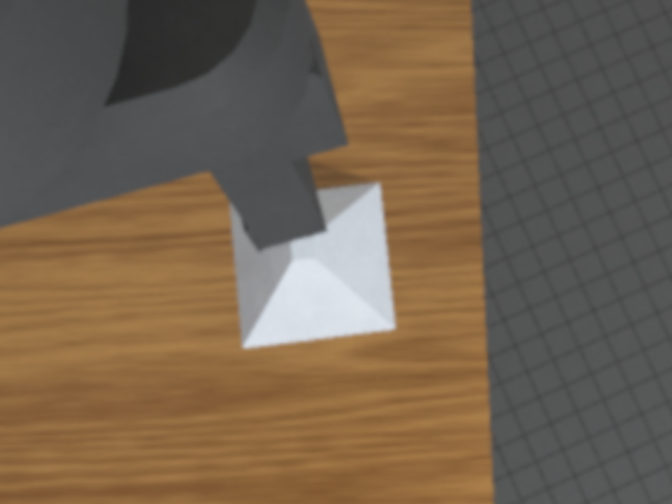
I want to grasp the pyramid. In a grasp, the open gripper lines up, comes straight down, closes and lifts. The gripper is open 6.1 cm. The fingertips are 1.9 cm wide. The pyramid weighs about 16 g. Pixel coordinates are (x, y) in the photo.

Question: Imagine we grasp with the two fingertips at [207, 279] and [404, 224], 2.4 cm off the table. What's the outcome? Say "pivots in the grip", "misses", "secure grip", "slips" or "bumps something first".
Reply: misses
